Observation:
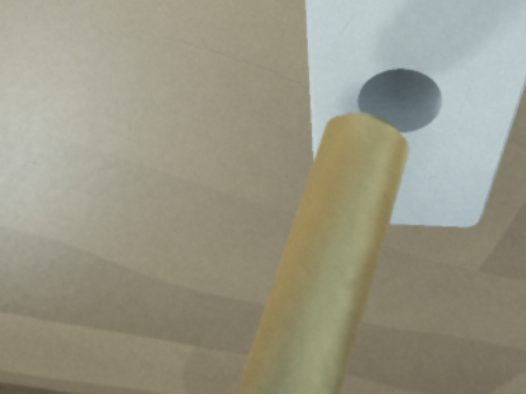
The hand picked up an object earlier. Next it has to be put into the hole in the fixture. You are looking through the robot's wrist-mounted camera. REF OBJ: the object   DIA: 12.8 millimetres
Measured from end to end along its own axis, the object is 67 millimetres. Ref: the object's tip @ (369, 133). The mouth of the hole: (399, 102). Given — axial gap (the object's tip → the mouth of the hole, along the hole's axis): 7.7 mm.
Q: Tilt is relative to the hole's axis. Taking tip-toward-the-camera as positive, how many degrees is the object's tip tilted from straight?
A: 12 degrees
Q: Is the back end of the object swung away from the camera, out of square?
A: Yes
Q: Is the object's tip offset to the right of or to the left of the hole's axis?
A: Left
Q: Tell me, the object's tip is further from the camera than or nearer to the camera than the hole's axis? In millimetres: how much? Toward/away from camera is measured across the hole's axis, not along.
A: Nearer, 1.4 mm
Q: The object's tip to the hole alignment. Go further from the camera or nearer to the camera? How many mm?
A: Further, 1.4 mm
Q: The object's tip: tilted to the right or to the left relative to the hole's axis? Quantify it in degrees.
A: Right, 15°
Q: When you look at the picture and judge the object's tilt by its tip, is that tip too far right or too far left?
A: The tip is too far right.
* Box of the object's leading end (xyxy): [336, 112, 403, 153]
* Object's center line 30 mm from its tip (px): (310, 325)
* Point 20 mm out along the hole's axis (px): (401, 207)
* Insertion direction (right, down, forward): [0.00, -0.88, 0.48]
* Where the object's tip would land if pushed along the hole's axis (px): (370, 95)
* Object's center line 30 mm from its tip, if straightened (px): (365, 314)
